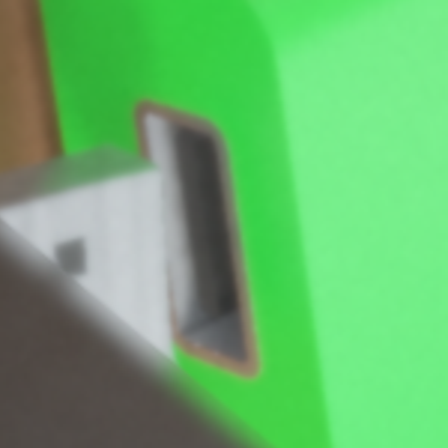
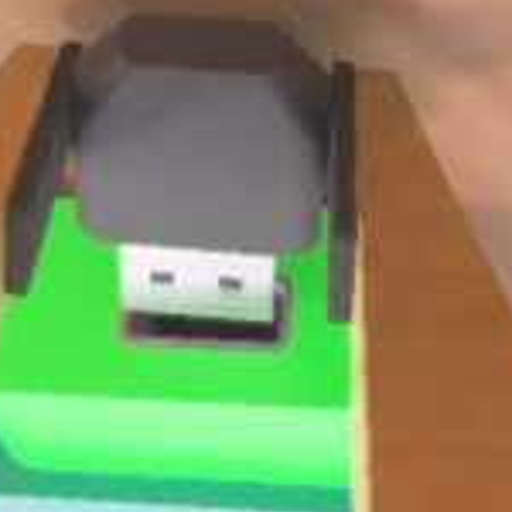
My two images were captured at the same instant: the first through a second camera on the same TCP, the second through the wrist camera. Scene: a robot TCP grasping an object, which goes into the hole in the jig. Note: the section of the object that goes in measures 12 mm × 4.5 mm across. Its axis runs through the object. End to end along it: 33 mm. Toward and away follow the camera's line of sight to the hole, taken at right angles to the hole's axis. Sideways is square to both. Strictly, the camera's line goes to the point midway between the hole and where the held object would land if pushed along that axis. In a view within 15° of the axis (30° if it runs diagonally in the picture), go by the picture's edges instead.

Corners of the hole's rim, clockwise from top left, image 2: [132, 277], [283, 284], [279, 343], [125, 336]
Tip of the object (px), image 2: [198, 291]
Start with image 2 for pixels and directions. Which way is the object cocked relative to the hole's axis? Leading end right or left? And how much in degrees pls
Left, 8.7°
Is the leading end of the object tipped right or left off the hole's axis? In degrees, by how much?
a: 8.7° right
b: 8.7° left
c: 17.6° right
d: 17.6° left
b
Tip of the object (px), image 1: [143, 268]
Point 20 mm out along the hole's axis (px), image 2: [172, 201]
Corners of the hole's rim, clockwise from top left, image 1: [144, 112], [215, 135], [250, 365], [179, 337]
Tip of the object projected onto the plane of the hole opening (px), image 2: [203, 309]
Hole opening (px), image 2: [204, 310]
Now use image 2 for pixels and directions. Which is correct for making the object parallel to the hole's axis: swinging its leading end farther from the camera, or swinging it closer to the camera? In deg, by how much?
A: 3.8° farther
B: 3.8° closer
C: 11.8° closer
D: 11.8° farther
A
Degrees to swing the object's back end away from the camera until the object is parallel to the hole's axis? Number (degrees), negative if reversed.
-3.8
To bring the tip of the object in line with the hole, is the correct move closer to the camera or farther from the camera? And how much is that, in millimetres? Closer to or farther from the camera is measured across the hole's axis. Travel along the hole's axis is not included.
Closer, 0.1 mm
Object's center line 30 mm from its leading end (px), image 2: [201, 72]
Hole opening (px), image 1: [197, 238]
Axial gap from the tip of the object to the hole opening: 3.6 mm
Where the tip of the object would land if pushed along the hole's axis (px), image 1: [197, 240]
